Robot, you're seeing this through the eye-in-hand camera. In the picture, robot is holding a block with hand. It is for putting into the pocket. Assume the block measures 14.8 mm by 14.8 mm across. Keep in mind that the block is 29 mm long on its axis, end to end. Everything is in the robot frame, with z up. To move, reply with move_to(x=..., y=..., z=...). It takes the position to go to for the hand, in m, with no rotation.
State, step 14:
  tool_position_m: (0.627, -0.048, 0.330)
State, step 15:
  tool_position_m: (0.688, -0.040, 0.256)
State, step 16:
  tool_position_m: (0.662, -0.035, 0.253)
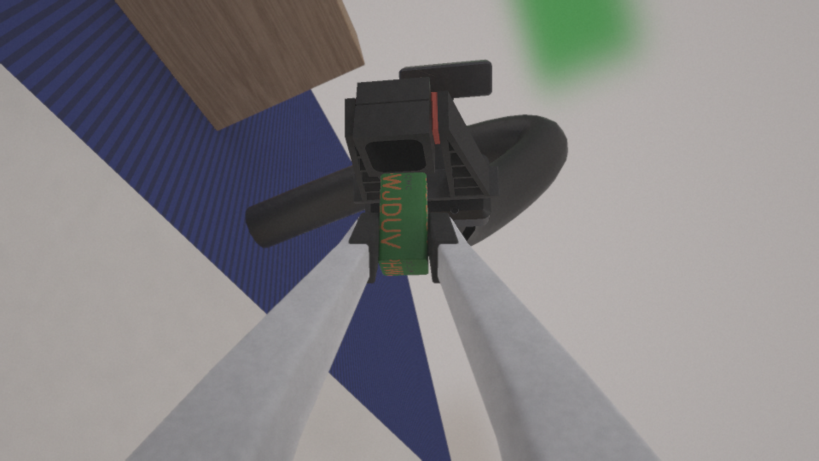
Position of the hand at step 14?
(0.627, -0.048, 0.330)
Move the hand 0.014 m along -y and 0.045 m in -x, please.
move_to(x=0.617, y=-0.049, z=0.253)
